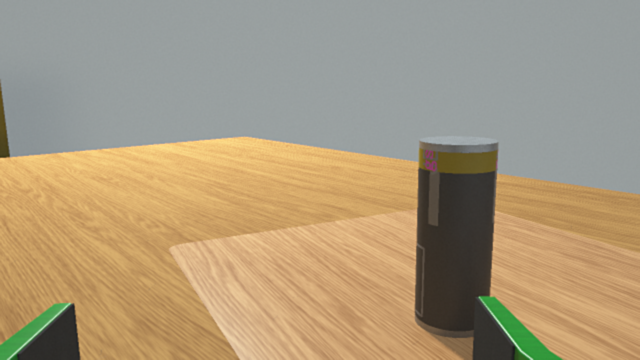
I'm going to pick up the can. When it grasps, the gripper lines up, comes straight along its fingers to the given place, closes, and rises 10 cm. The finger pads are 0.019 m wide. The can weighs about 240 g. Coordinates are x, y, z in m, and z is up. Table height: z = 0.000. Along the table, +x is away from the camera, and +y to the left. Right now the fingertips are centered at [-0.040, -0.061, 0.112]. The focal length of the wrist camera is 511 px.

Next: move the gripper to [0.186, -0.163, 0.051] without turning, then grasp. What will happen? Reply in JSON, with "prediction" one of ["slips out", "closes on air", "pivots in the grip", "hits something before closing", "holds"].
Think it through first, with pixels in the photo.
Open fingertips: [378, 259] and [519, 257]
Their height above the table: 0.051 m
Way in: clear.
The fingers overlap it by 0.020 m from their tips.
Width at the pads: 0.050 m
Once gripped, the pads press on it about 15° from head-on.
Weight: about 240 g
Center of mass: [454, 233]
The pads can hold that.
Answer: {"prediction": "holds"}
